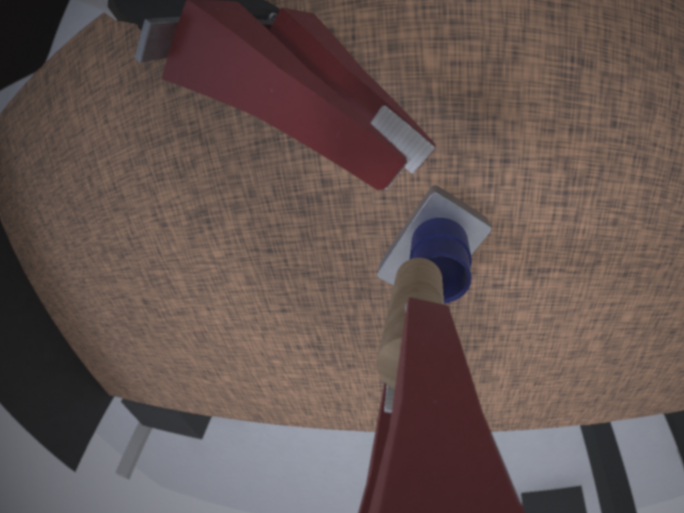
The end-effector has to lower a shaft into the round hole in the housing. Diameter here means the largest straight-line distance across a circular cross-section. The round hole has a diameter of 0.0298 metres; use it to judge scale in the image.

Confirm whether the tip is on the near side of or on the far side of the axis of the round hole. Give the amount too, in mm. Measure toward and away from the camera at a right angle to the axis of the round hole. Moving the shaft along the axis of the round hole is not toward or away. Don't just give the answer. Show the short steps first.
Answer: Tip at (418, 279), round hole at (441, 279)
Gap along the axis ≈ 7.4 mm
Pushed straight in, it lands at (419, 272)
Its miss has a component of 7.4 px to the near side
Scale that way ≈ 1.46 px/mm
Offset = 7.4 / 1.46 = 5.1 mm
So: 5.1 mm to the near side
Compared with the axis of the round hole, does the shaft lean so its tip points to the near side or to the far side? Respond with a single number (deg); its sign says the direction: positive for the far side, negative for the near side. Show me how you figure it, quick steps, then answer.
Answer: If it were straight, the shaft would be seen about 35° from end-on
It's seen about 24° from end-on
Its back end leans 35 - 24 = 11° to the near side, so its tip points to the far side
So: 11
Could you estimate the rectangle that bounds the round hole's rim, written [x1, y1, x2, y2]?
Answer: [415, 257, 467, 300]
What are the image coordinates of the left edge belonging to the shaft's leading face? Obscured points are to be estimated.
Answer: (395, 279)
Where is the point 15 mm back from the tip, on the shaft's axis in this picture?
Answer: (417, 291)
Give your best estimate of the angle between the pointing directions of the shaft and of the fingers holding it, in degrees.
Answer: 12
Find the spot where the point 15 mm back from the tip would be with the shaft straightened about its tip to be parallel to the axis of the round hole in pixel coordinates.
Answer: (417, 296)
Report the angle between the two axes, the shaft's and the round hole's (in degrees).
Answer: 11
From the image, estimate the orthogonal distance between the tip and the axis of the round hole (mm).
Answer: 13.6
